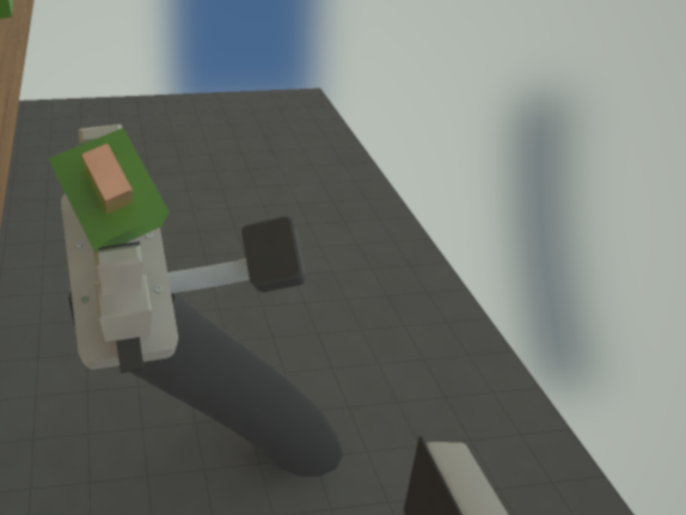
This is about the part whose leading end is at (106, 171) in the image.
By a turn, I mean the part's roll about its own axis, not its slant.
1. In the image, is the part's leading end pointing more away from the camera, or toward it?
toward

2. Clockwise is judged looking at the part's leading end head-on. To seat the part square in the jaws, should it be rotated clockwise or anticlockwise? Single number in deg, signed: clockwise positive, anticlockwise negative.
18

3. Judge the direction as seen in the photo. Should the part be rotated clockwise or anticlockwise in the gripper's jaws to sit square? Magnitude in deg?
18 deg clockwise

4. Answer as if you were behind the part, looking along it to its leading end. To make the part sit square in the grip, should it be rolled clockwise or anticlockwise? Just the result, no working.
anticlockwise

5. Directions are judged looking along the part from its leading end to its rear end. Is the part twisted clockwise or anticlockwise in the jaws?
anticlockwise
